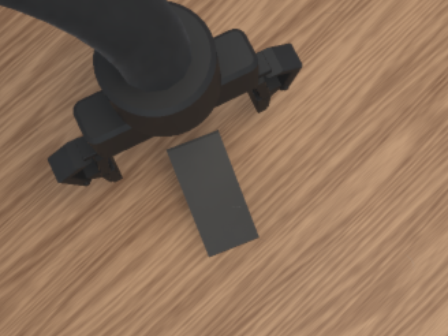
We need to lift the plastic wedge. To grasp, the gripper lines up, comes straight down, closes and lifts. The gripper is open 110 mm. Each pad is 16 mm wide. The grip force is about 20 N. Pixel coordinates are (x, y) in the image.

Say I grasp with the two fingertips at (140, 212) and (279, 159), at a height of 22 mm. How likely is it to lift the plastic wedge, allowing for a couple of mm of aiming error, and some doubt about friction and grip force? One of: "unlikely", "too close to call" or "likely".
likely
